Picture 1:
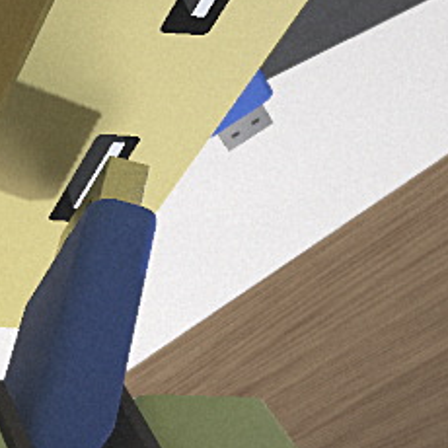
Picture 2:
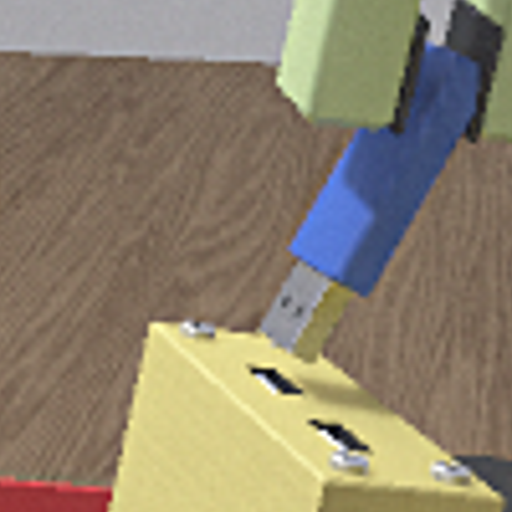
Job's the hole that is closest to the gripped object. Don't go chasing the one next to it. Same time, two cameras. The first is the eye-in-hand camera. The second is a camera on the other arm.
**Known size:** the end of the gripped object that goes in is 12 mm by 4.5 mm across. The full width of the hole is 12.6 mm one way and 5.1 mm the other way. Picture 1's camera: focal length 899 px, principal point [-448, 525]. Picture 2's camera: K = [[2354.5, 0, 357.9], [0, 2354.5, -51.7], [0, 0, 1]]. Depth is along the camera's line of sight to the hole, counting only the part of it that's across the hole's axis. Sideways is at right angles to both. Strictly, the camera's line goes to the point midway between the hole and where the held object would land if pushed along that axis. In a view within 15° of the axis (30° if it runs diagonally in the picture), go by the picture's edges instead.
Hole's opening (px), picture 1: [92, 180]
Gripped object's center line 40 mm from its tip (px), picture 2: [425, 103]
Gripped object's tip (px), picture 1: [103, 201]
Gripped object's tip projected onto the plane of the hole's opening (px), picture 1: [94, 175]
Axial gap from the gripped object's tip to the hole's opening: 4.9 mm
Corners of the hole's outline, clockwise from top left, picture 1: [97, 133], [142, 136], [87, 223], [46, 220]
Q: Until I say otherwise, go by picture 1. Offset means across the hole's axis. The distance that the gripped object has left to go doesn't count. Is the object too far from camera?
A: No
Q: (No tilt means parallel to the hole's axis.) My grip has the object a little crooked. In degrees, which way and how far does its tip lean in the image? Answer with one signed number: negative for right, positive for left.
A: -16°
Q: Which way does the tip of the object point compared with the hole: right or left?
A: Right
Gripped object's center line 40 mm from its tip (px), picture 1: [40, 446]
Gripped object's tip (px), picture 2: [284, 348]
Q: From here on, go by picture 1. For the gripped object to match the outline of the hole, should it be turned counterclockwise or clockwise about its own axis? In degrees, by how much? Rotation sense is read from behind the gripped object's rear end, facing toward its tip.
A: Clockwise, 1°
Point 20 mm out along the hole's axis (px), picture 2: [305, 244]
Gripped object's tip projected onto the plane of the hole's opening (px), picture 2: [277, 382]
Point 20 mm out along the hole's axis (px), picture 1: [128, 296]
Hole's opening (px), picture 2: [274, 380]
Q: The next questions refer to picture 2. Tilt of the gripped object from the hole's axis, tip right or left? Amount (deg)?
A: Left, 18°
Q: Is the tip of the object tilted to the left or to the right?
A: The tip is tilted to the left.
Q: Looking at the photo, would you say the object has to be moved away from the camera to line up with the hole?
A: Yes
